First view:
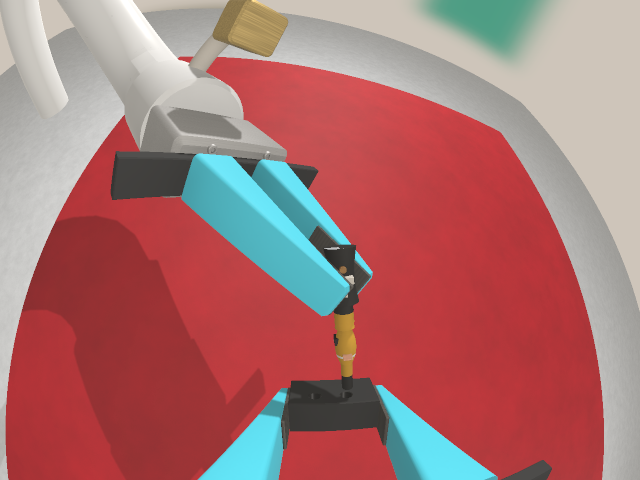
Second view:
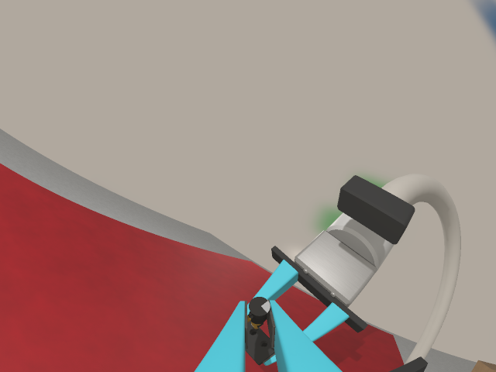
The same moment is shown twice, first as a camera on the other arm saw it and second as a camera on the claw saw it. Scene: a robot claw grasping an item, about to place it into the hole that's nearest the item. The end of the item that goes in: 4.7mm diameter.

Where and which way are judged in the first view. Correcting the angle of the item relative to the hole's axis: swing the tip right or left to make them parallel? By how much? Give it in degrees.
left, 3°

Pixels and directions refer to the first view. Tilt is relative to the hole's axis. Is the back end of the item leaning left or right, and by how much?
Left, 3°

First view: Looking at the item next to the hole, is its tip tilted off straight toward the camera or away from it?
Its tip is tilted off away from the camera.

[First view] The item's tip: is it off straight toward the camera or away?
Away, by 6°.

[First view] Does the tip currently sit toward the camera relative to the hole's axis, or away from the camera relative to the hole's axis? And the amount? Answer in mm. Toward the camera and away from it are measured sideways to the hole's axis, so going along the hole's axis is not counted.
toward, 4 mm

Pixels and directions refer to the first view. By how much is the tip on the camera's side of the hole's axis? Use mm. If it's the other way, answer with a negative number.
4
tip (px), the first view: [347, 386]
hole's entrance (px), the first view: [346, 394]
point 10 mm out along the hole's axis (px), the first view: [346, 375]
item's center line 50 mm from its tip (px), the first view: [341, 274]
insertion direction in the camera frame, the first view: [0.02, 1.00, 0.01]
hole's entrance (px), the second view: [252, 332]
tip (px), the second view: [255, 328]
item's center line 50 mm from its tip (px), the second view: [258, 311]
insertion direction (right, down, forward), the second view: [0.14, 0.76, 0.64]
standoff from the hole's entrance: 6 mm
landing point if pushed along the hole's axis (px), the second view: [256, 329]
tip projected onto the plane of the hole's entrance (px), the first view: [347, 398]
